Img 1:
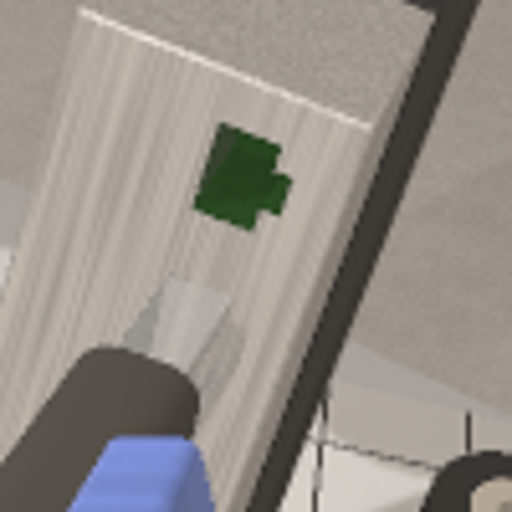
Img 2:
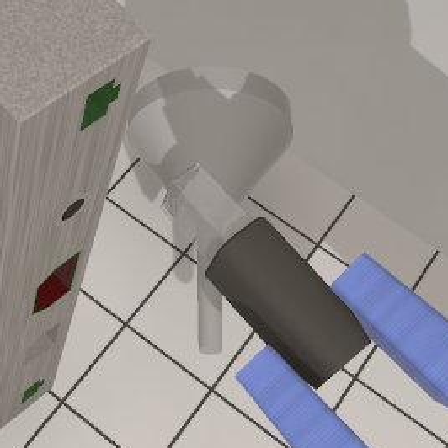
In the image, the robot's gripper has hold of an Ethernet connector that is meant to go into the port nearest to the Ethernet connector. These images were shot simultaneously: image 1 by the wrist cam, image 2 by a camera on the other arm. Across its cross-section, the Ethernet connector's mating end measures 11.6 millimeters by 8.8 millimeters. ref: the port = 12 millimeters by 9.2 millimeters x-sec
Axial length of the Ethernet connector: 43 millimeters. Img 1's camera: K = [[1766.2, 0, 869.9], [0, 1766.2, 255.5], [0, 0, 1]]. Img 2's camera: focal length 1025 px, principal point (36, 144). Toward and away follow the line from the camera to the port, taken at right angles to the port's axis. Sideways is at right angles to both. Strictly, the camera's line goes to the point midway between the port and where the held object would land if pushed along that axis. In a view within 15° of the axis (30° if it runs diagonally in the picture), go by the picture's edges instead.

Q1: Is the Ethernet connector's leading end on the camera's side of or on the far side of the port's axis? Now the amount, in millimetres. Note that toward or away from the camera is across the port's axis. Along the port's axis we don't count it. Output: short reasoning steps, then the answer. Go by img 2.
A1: Img 2: tip at (178, 185), port at (97, 105)
Img 1: tip at (191, 327), port at (236, 178)
Let g be the gap along the axis, d the offset away from img 2's camera, and s the offset downward in img 2
s ≈ -0.1 mm
In img 2 it looks 21.2 mm out along the axis: 0.94 g + 0.35 d = 21.2
In img 1 it looks 4.2 mm across the axis (right is positive): 0.66 d - 0.75 s = 4.2
Solving: g = 20.2 mm, d = 6.2 mm
Answer: far side, 6.2 mm
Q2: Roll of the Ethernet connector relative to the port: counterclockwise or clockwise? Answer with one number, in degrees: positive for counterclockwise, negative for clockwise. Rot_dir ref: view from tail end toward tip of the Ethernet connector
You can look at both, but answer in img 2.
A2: 3
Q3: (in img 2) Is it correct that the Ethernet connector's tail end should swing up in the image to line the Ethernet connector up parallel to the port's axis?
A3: yes
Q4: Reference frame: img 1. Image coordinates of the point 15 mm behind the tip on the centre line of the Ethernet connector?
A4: (132, 418)
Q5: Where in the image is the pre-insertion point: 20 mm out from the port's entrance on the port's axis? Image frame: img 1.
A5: (174, 273)
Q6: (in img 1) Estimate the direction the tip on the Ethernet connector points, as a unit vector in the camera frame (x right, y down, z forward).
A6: [0.04, -0.53, 0.84]
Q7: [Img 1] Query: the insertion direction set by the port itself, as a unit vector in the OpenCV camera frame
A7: [0.00, -0.51, 0.86]
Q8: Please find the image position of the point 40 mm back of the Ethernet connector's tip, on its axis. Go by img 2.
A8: (331, 352)
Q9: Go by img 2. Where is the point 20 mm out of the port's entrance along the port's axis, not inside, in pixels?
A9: (170, 178)
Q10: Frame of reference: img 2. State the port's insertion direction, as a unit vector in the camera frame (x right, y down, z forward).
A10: [-0.64, -0.67, 0.37]
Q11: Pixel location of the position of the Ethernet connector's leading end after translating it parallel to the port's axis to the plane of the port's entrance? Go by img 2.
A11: (105, 113)
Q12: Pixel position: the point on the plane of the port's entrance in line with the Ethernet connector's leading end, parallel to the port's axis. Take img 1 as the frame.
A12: (251, 228)
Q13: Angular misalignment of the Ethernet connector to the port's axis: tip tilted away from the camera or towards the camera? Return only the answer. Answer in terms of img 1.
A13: towards
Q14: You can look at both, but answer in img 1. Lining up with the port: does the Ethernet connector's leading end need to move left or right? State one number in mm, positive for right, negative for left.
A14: -4.2
